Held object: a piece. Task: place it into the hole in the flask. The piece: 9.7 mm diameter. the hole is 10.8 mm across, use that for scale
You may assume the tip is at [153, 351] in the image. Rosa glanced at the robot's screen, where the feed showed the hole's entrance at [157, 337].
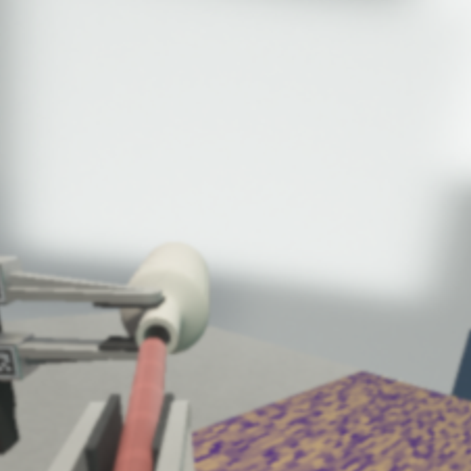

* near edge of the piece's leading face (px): [156, 338]
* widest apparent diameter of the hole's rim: 28 px
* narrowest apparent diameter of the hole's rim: 26 px
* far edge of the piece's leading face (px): [149, 363]
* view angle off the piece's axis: 19 deg
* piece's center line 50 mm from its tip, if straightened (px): [135, 408]
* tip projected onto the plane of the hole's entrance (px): [157, 337]

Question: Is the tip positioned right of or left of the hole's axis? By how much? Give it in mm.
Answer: right, 0.1 mm

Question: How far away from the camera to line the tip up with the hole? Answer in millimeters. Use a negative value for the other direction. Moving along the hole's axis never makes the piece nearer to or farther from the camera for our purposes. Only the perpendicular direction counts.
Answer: -0.1

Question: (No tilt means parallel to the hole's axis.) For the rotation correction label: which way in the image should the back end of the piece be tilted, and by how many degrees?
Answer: Left, 3°

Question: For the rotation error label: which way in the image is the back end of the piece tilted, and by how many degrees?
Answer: Right, 3°
